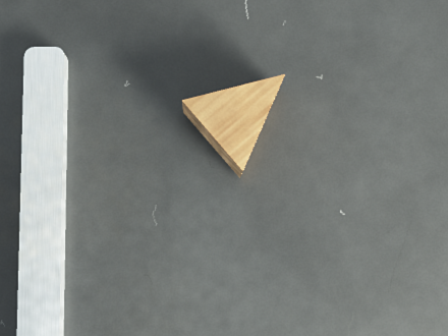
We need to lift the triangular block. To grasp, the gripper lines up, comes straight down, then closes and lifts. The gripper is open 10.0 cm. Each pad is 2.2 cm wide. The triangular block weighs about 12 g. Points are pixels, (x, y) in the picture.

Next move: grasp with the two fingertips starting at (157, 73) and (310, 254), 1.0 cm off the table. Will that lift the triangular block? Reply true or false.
true
